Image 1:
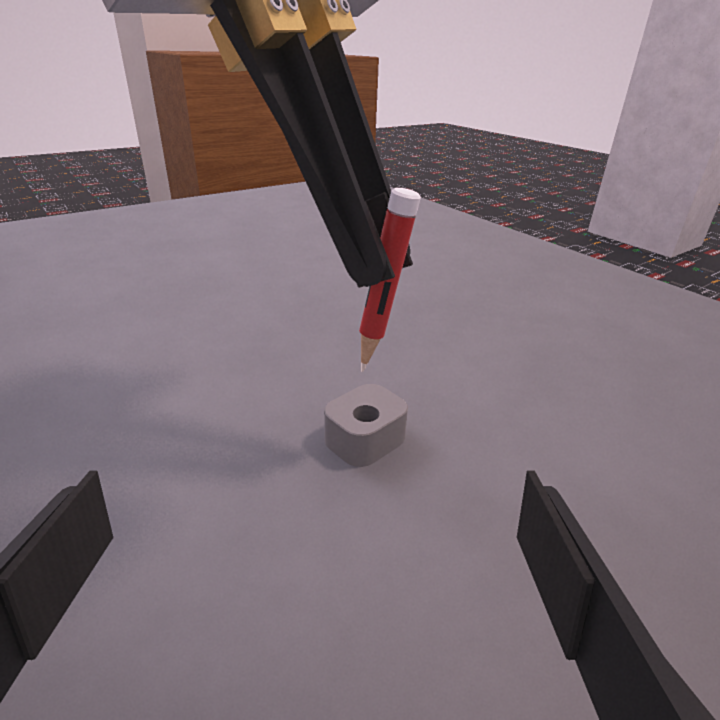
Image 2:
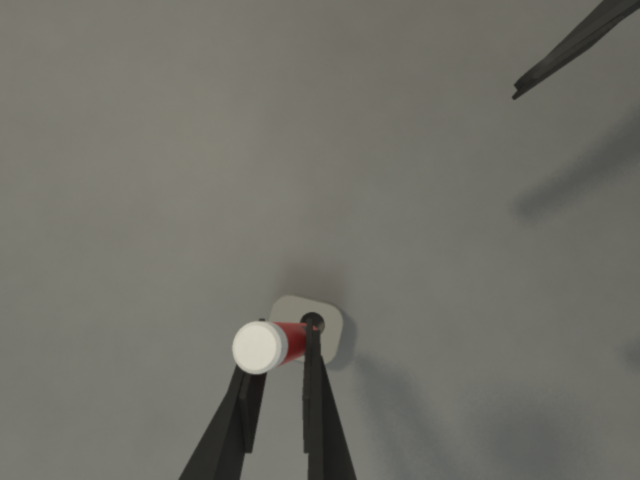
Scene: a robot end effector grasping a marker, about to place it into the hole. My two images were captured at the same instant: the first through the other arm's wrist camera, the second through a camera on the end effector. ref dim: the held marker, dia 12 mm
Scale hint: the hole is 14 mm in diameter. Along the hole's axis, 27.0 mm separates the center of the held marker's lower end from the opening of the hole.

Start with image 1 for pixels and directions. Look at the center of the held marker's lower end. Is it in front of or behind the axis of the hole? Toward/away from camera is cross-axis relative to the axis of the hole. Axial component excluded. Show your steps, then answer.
Leading end at x=362, y=371, hole at x=366, y=413
Gap along the axis ≈ 27.0 mm
Pushed straight in, it lands at x=360, y=414
Its miss has a component of 1.4 px toward the viewer
Scale that way ≈ 1.22 px/mm
Offset = 1.4 / 1.22 = 1.1 mm
So: in front
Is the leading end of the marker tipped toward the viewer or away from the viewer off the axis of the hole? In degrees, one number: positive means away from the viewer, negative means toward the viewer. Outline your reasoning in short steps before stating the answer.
If it were straight, the marker would be seen about 56° from end-on
It's seen about 58° from end-on
Its back end leans 58 - 56 = 2° away from the viewer, so its leading end points toward the viewer
So: -2
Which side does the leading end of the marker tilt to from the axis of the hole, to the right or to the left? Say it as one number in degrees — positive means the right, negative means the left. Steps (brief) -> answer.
Leading end at x=362, y=371
50 mm back along its center line: x=385, y=277
If it were straight, that would be at x=365, y=275
The difference has a component of 19.9 px to the right
At about 2.31 px/mm, that's 19.9 / 2.31 = 8.6 mm
Its back end leans asin(8.6 / 50) = 10° that way, so its leading end points to the left
So: -10
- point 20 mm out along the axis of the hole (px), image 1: x=367, y=381
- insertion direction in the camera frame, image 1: [-0.03, 0.84, 0.54]
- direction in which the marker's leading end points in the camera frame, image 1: [-0.20, 0.83, 0.52]
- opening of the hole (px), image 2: x=312, y=324
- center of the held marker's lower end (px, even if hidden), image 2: x=314, y=336
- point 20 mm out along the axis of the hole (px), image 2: x=309, y=330
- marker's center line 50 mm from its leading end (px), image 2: x=290, y=341
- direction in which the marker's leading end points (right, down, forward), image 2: [0.14, 0.23, 0.96]
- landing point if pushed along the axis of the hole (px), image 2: x=316, y=328
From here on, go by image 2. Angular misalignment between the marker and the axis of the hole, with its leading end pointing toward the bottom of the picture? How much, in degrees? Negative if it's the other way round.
8
